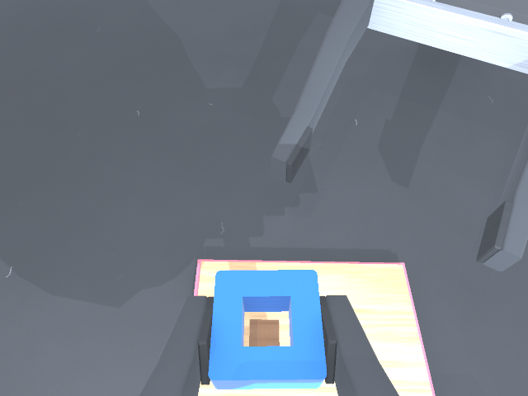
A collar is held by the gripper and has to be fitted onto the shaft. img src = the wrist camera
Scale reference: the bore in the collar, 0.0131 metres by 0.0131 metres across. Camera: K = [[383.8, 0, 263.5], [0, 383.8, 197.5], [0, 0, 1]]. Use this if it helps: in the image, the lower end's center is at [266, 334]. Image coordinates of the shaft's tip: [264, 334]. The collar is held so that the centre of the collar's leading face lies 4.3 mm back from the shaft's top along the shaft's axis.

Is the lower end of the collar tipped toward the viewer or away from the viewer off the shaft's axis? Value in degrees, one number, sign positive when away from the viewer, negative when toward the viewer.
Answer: 0
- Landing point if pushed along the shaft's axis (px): [266, 338]

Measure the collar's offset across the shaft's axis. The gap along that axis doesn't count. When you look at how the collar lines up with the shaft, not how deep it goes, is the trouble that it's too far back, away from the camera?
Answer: No

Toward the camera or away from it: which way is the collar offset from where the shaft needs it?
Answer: Toward
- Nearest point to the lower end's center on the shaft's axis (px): [264, 330]
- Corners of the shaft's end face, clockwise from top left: [249, 319], [278, 319], [279, 350], [249, 349]
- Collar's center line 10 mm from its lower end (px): [266, 322]
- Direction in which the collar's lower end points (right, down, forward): [0.00, 0.59, 0.81]
